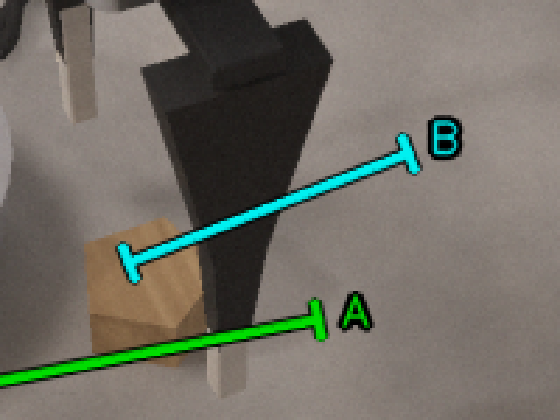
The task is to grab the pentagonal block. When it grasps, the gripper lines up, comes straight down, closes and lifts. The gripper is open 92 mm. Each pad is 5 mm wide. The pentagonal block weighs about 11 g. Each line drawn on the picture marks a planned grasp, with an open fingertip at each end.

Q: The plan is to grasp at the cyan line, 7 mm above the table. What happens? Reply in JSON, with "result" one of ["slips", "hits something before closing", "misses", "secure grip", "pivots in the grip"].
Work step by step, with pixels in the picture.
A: Open fingertips: (128, 262) and (408, 153)
Way in: a finger hits the pentagonal block at (105, 254).
Answer: {"result": "hits something before closing"}
